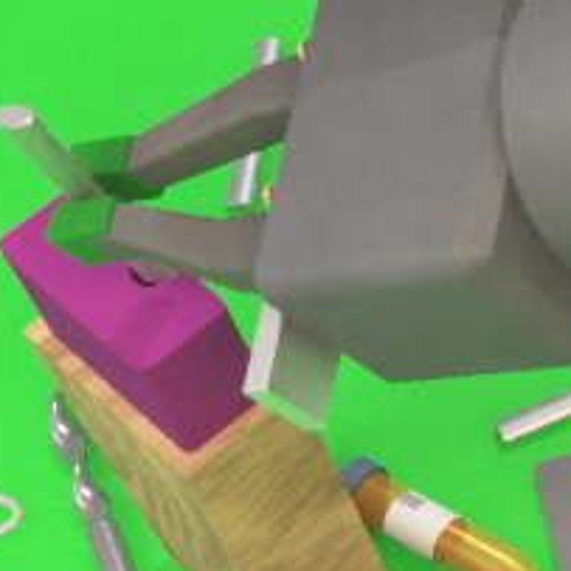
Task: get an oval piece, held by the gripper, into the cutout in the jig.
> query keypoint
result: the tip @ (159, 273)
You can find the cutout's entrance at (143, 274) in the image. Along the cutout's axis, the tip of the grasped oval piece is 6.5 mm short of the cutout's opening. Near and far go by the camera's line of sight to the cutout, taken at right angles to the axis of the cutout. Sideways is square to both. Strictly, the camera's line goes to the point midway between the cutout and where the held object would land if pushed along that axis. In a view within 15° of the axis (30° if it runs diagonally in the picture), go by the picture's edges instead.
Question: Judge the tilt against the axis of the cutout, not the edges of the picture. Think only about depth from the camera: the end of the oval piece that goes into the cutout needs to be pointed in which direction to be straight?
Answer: Toward the camera
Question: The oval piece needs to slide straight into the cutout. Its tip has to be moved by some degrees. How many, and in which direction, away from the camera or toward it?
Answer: 6 degrees, toward the camera.
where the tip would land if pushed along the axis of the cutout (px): (167, 289)
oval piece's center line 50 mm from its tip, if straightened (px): (86, 138)
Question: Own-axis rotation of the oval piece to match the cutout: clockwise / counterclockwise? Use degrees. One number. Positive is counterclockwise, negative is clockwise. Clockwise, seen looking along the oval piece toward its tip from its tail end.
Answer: -35
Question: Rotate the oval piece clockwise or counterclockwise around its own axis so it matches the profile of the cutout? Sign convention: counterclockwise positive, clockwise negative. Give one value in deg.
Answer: -35
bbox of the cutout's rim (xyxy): [128, 261, 159, 287]
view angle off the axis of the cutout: 41°
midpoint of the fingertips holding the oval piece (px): (79, 204)
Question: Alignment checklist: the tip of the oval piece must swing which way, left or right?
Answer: left
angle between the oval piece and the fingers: 71°
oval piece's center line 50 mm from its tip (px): (62, 169)
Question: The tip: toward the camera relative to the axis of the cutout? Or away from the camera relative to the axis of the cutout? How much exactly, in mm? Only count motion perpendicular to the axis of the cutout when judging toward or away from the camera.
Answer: toward, 7.3 mm
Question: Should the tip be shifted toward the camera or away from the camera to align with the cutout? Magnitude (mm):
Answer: away, 7.3 mm
